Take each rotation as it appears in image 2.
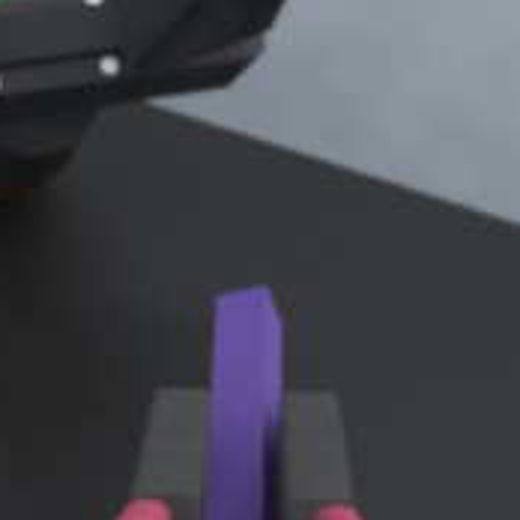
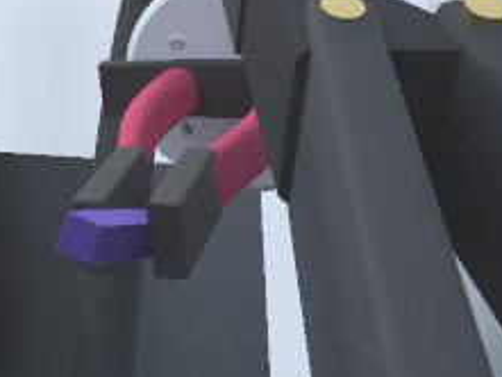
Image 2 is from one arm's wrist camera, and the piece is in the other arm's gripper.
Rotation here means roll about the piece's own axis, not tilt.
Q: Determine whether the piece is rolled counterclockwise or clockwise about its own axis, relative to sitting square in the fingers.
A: Clockwise
